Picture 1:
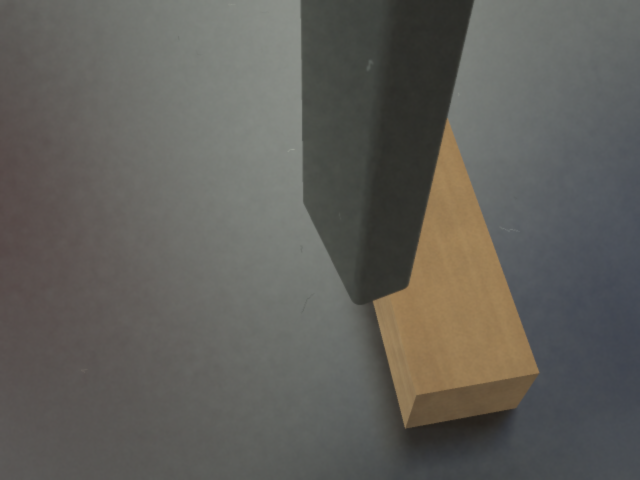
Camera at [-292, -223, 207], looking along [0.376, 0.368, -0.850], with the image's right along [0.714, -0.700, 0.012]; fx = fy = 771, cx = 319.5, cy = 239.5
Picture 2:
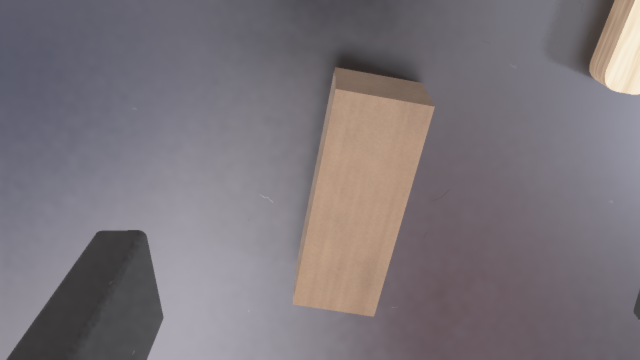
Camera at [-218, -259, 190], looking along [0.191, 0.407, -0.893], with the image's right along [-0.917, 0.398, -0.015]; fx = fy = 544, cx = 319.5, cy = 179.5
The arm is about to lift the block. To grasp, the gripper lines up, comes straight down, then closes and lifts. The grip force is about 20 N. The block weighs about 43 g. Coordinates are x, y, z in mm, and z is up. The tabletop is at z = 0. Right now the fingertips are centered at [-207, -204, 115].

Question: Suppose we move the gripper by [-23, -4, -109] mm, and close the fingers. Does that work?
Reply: No

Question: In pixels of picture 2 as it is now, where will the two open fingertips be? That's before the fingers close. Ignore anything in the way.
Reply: [300, 48] and [541, 42]
